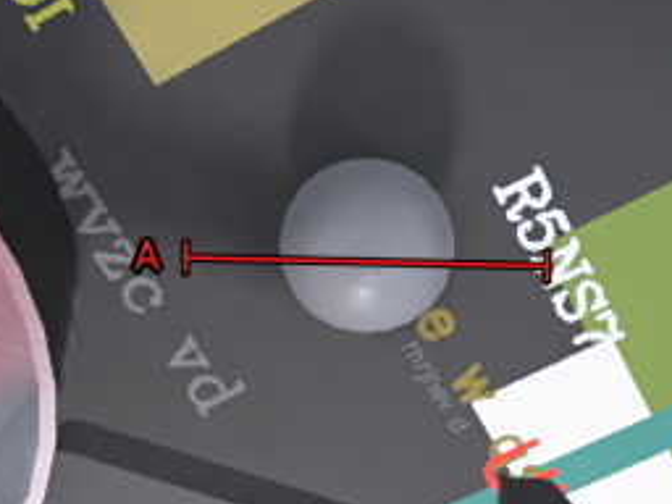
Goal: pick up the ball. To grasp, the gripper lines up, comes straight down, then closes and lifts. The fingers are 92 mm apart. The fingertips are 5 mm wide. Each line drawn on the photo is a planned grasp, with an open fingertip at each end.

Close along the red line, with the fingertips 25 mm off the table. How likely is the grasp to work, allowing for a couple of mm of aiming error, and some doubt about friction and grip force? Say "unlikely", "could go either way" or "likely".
likely
